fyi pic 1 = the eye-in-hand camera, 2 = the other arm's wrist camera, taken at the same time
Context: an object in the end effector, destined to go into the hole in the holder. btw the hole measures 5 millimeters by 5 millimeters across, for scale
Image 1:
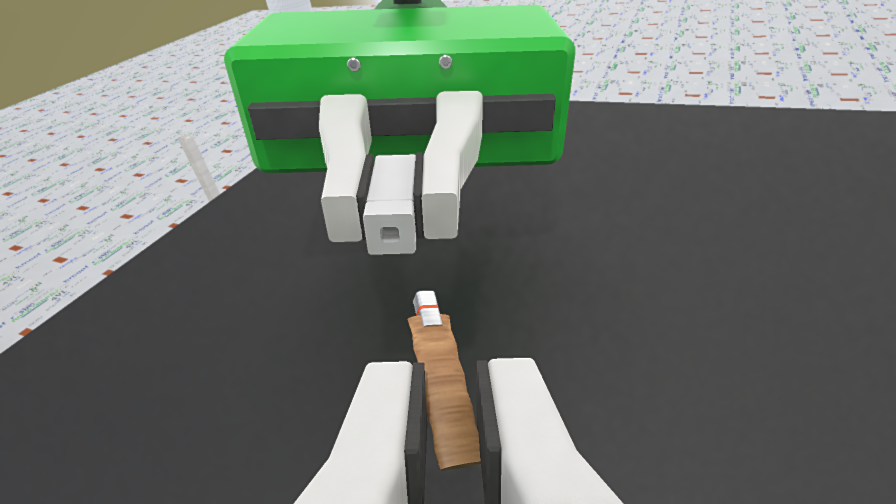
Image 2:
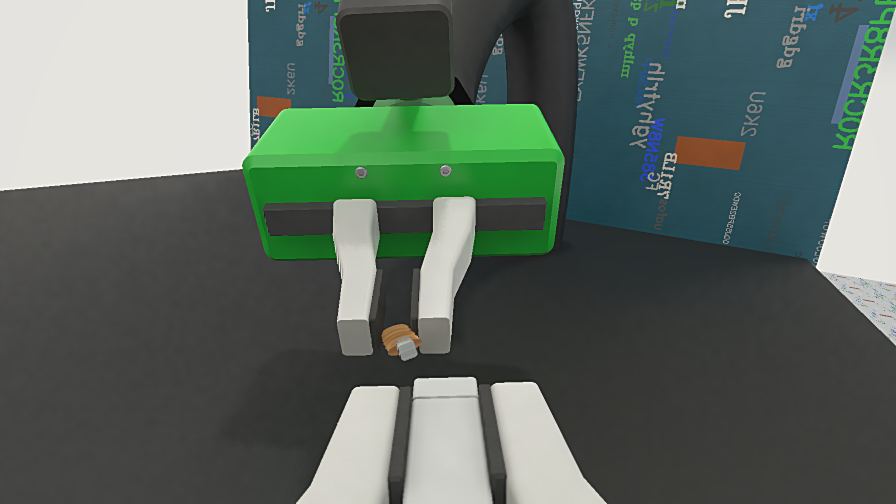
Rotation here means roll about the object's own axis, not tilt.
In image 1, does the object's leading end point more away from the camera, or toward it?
Away

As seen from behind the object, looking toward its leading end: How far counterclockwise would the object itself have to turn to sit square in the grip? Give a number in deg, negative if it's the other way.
+17

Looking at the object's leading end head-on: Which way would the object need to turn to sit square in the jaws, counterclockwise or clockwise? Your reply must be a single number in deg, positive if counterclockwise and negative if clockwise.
-17
